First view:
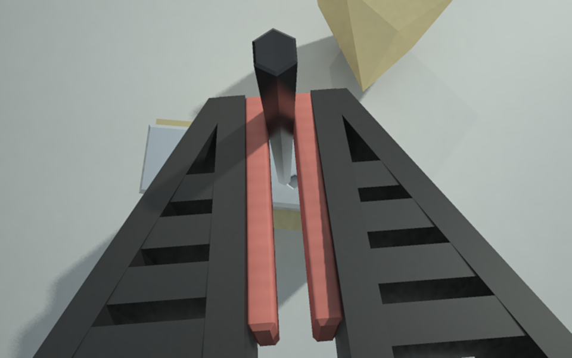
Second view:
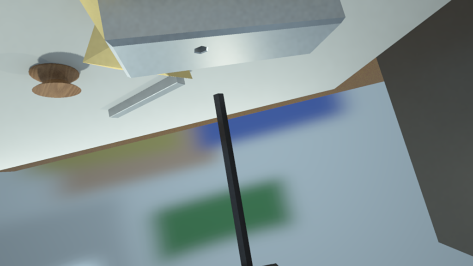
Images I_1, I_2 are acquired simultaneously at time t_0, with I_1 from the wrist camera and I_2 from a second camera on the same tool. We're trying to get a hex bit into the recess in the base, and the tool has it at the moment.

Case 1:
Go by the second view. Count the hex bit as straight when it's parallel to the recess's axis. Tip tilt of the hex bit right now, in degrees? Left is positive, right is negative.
-4°

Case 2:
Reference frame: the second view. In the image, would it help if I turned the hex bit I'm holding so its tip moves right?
No

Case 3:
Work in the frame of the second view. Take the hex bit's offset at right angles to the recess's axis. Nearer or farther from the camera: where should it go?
farther

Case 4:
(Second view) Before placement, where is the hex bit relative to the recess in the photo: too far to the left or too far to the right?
It's too far to the right.

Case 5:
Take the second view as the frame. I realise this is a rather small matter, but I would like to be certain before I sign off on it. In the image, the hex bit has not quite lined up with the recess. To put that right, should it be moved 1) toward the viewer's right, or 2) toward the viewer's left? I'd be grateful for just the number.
2

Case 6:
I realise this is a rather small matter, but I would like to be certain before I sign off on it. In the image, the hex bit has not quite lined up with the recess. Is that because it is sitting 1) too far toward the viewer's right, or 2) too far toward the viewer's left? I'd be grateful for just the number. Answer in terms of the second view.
1
